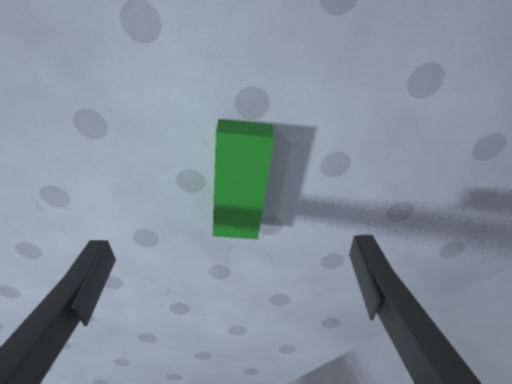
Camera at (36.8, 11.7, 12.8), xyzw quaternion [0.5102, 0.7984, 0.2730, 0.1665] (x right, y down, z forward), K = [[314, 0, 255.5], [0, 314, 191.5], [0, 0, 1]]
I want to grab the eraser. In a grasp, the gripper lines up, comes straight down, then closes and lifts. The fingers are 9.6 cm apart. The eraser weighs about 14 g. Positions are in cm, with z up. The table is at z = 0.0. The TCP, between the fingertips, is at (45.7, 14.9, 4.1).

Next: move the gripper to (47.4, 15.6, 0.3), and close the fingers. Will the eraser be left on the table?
No

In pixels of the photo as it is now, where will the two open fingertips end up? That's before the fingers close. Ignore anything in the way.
(145, 220) and (325, 217)

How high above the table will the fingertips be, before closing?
0.3 cm

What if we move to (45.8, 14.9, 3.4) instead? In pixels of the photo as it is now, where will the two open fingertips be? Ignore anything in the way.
(117, 238) and (346, 234)

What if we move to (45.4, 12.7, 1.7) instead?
(81, 192) and (300, 187)

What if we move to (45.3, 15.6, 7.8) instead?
(97, 339) and (410, 332)

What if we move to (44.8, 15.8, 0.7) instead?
(160, 189) and (360, 185)

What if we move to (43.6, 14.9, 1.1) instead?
(144, 169) and (361, 165)

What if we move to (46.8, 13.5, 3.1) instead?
(83, 239) and (304, 234)
